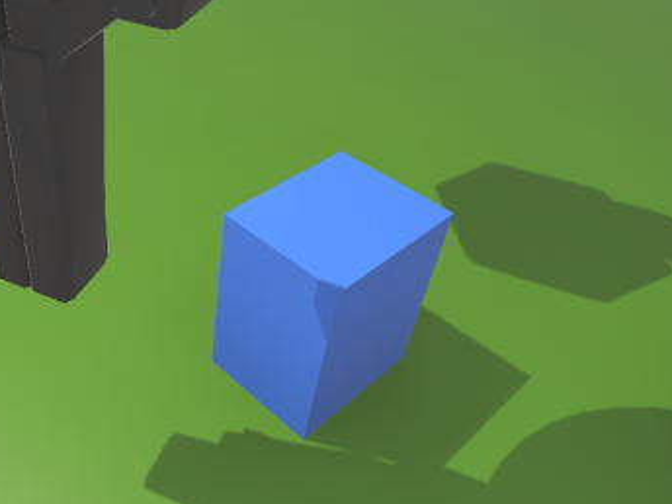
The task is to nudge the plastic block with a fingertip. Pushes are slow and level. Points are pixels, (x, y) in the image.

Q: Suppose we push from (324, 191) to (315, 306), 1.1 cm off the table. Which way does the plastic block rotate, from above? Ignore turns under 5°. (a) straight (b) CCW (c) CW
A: a
